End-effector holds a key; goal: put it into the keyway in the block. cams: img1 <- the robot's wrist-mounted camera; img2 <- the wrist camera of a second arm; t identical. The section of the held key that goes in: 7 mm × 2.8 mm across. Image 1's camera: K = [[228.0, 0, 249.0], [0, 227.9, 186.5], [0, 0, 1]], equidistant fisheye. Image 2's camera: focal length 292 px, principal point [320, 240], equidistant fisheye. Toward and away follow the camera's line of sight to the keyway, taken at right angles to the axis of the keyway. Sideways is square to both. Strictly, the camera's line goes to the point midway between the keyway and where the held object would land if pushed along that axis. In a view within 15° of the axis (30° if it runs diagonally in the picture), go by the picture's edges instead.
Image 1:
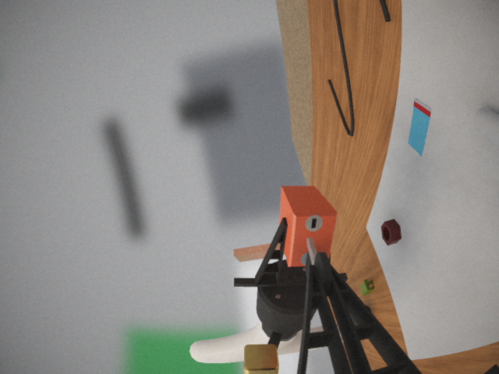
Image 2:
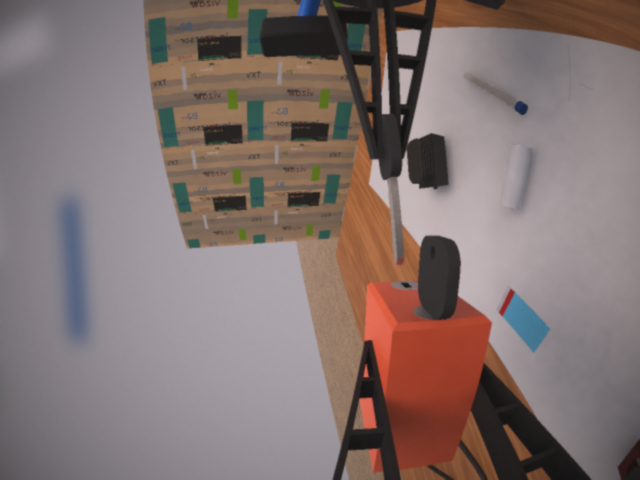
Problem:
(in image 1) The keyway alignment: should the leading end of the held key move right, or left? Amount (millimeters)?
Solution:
Right, 8.0 mm
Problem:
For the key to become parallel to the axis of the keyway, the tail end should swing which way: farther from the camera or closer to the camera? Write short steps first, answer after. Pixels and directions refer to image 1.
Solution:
Tip at [308, 238]
30 mm back along its center line: [316, 262]
If it were straight, that would be at [320, 265]
The difference has a component of 3.9 px closer to the camera
At about 1.29 px/mm, that's 3.9 / 1.29 = 3.0 mm
Its tail end leans asin(3.0 / 30) = 6° that way, so its tip points farther from the camera
Final answer: Farther
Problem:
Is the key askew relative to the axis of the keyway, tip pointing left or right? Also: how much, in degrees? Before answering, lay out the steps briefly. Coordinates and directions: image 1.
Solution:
Tip at [308, 238]
30 mm back along its center line: [316, 262]
If it were straight, that would be at [320, 265]
The difference has a component of 2.9 px left
At about 1.76 px/mm, that's 2.9 / 1.76 = 1.6 mm
Its tail end leans asin(1.6 / 30) = 3° that way, so its tip points right
Final answer: Right, 3°
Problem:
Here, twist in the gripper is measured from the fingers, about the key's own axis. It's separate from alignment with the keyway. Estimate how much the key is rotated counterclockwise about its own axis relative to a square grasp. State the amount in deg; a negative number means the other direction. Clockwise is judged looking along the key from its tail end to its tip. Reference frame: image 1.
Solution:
-1
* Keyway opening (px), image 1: [313, 223]
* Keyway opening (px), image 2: [406, 285]
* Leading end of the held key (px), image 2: [399, 264]
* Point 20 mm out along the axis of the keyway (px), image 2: [408, 237]
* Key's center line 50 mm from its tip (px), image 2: [385, 134]
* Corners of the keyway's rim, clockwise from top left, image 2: [400, 282], [407, 282], [412, 287], [404, 287]
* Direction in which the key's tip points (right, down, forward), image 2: [0.10, 0.99, 0.07]
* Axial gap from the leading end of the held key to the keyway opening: 10.3 mm
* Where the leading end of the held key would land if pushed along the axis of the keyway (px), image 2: [397, 290]
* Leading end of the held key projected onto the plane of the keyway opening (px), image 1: [305, 231]
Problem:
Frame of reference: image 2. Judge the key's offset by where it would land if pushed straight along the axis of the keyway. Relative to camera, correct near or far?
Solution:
Far
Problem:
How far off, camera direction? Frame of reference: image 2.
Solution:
7.8 mm too close to the camera.
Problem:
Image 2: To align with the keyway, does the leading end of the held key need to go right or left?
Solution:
Right
